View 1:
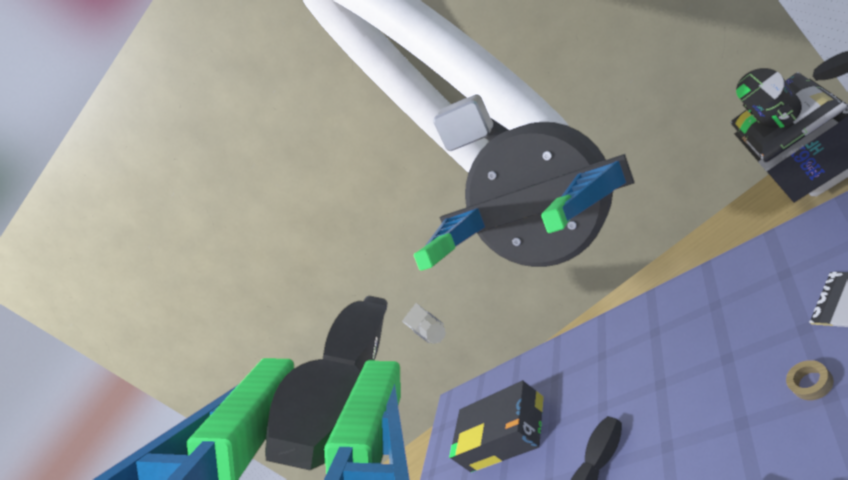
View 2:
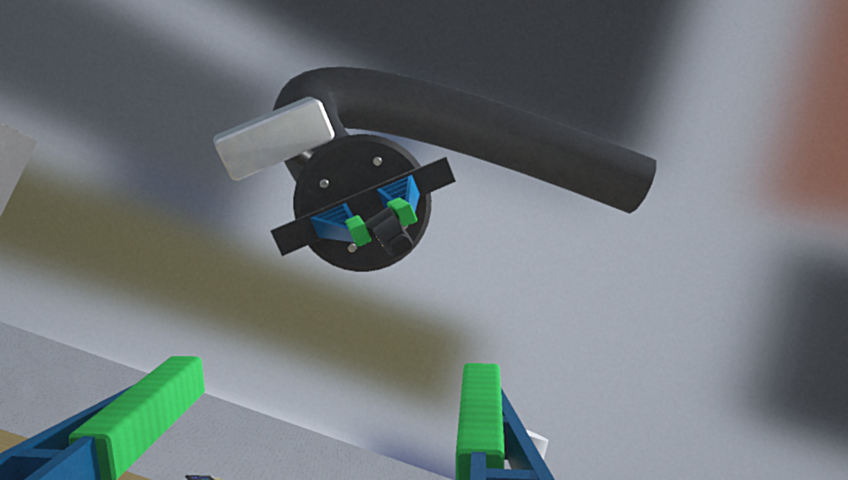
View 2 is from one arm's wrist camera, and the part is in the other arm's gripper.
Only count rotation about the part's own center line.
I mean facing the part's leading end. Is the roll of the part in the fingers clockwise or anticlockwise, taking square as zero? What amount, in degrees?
11° anticlockwise
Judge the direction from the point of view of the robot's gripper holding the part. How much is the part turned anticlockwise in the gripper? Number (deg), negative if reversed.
-11
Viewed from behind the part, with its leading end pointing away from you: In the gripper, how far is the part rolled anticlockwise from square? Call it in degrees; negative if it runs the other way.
-11
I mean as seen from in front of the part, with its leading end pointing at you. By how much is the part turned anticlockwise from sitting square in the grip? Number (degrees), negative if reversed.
11
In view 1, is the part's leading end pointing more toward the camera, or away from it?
Away
